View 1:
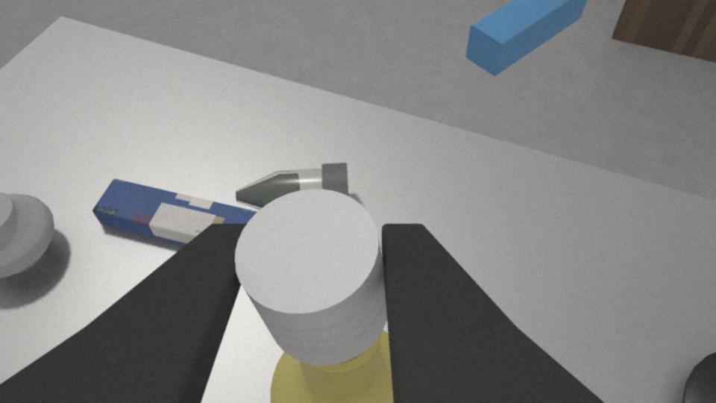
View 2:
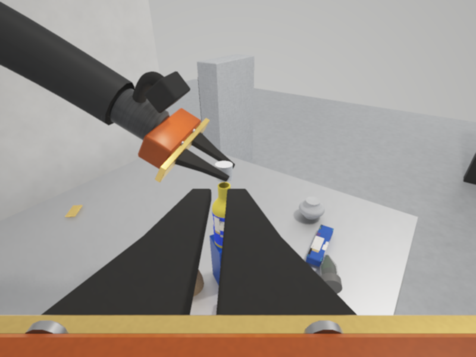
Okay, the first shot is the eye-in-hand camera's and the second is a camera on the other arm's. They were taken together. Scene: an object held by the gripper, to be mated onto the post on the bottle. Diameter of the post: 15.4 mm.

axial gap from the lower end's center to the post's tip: 8.8 mm
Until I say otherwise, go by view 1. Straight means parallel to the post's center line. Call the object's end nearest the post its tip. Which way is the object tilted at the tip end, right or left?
Right
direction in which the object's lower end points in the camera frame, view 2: [-0.02, 0.90, 0.43]
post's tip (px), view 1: [336, 328]
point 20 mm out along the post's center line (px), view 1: [329, 271]
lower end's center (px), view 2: [224, 178]
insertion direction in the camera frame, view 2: [0.01, 0.85, 0.52]
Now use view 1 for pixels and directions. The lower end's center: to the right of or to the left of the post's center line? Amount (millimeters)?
left, 0.9 mm
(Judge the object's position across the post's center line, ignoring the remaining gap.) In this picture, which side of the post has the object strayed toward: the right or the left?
It has strayed toward the left.
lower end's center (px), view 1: [328, 305]
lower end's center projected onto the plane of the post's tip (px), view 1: [331, 328]
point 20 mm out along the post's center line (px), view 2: [223, 170]
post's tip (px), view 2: [224, 185]
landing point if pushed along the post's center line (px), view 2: [224, 184]
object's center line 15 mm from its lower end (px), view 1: [310, 257]
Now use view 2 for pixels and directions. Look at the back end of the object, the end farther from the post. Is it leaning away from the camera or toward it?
Away
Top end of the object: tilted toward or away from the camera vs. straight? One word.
away
